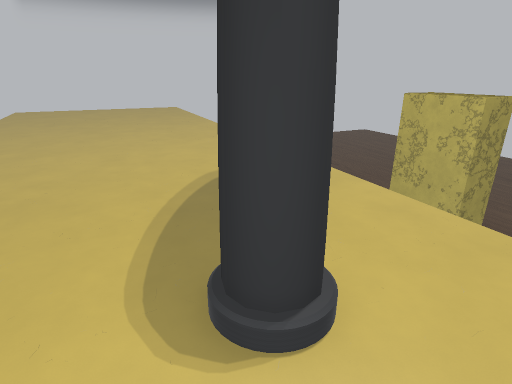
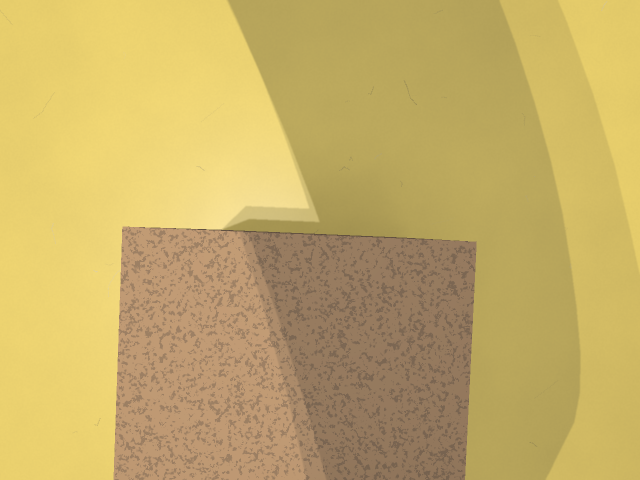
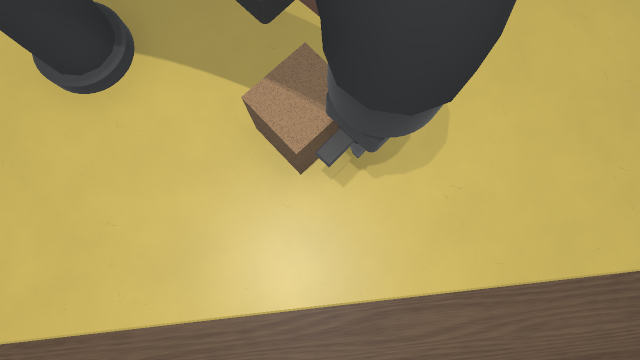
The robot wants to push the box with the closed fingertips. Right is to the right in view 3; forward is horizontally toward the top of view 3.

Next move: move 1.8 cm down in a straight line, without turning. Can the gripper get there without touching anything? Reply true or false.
false
